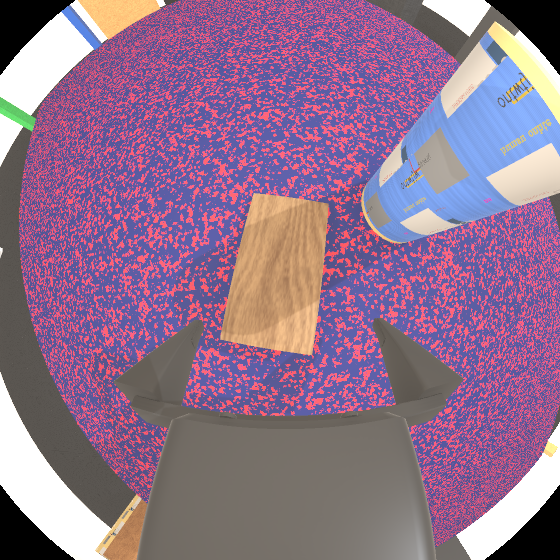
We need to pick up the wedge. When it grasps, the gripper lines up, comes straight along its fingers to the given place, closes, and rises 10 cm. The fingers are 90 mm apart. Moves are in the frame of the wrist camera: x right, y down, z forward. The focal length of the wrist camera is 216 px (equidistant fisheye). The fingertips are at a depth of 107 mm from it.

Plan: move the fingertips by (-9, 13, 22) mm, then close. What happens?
It slips out as the fingers close.

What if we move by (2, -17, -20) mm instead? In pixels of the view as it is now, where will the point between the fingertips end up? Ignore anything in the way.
(296, 294)

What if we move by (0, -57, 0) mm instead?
(288, 213)

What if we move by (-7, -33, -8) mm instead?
(273, 257)

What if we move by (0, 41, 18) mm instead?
(286, 382)

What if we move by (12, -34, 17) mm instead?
(308, 259)

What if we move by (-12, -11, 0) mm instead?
(263, 303)

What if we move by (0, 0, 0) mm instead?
(288, 325)
